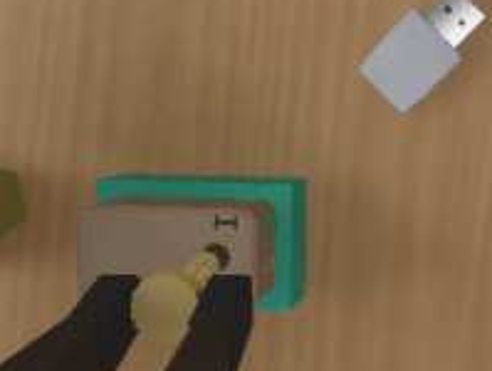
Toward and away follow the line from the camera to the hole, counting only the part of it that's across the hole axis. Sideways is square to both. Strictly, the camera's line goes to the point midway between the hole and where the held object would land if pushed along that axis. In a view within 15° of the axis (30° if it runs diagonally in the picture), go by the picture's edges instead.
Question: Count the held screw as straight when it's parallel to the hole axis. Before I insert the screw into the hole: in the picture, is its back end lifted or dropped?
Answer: Dropped
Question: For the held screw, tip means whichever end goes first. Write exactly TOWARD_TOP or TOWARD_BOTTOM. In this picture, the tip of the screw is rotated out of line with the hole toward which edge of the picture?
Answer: TOWARD_TOP
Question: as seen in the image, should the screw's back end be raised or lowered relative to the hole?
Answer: it should be raised.
